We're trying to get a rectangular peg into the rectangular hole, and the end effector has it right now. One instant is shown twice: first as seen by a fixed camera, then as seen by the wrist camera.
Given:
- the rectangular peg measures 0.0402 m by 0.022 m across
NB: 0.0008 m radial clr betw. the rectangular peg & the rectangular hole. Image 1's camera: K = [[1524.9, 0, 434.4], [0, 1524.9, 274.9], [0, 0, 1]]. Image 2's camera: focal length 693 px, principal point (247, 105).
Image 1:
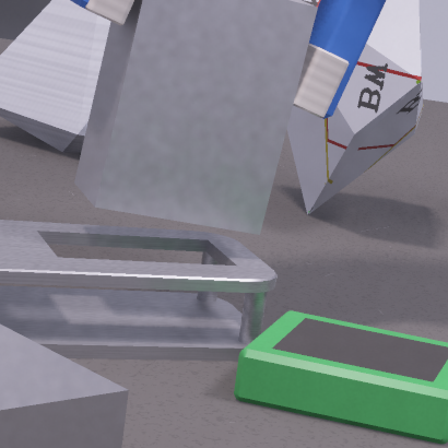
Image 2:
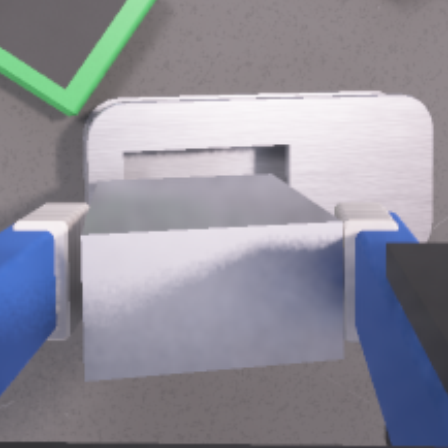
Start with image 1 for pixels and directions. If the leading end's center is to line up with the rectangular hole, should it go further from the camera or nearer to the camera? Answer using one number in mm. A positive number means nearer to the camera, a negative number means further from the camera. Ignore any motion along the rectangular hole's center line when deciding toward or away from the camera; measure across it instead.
6.5
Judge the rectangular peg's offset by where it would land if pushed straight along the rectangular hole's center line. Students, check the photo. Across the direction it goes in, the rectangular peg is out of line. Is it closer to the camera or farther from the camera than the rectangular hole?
Farther
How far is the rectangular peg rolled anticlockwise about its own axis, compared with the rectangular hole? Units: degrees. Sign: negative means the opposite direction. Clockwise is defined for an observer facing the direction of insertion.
-0.1
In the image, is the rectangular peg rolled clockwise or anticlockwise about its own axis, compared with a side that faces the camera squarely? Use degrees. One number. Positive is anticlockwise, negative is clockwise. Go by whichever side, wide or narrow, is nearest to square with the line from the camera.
18.3
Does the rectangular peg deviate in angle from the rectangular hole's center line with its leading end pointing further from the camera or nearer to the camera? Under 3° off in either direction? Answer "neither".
neither
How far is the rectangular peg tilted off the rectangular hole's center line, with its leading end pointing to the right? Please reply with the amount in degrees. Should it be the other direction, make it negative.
-6.2
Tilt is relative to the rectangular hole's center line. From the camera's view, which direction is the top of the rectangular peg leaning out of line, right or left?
Right
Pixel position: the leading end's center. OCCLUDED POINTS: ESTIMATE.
(167, 208)
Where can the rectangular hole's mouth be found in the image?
(136, 248)
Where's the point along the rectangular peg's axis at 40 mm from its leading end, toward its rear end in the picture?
(206, 45)
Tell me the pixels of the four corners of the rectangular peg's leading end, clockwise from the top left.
(74, 182), (232, 210), (259, 234), (94, 207)
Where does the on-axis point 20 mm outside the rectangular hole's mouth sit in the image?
(146, 164)
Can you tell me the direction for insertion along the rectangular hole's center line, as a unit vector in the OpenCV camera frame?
[-0.16, 0.96, 0.23]
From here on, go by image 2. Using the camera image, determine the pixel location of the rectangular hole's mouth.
(210, 195)
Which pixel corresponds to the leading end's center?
(187, 224)
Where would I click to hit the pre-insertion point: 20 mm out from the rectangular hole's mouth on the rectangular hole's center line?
(230, 213)
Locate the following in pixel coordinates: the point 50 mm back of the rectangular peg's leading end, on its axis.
(213, 289)
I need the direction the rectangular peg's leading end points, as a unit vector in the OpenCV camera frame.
[-0.17, -0.04, 0.98]
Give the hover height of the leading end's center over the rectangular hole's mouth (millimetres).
8.9 mm
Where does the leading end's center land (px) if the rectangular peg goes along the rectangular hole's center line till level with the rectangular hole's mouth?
(180, 215)
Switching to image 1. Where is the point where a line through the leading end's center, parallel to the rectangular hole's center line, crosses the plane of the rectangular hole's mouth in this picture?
(162, 244)
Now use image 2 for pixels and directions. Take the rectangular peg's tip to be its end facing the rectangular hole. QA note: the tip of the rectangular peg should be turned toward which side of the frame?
Left
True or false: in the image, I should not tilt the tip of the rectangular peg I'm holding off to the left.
False
